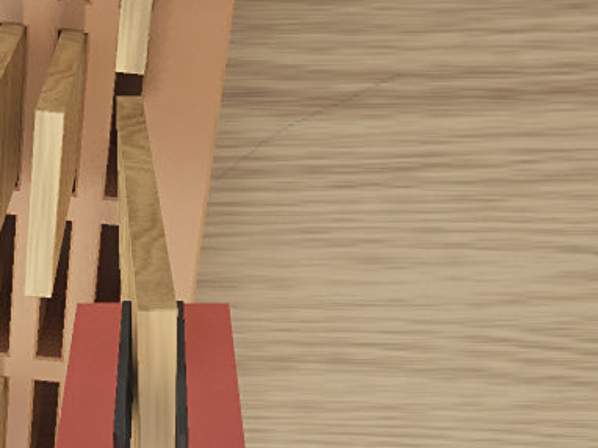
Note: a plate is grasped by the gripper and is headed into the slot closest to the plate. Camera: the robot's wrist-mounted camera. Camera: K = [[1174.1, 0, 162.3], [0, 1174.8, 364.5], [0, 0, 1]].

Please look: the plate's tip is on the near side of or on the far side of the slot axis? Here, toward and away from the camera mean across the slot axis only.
Far side

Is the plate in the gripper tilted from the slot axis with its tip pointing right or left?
Left

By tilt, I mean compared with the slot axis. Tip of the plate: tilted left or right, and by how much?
Left by 4°

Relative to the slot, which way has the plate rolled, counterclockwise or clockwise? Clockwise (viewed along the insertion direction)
Counterclockwise

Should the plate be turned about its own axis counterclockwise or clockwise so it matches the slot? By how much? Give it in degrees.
6° clockwise

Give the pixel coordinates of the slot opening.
[124, 121]

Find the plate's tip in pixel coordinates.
[130, 181]

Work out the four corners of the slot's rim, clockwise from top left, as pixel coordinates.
[118, 37], [147, 40], [130, 200], [103, 197]

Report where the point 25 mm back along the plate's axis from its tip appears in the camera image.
[136, 233]

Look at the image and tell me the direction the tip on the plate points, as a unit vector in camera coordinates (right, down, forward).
[-0.06, -0.48, 0.87]

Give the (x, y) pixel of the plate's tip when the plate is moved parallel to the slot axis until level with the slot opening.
[133, 141]

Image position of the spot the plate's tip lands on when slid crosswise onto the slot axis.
[121, 159]
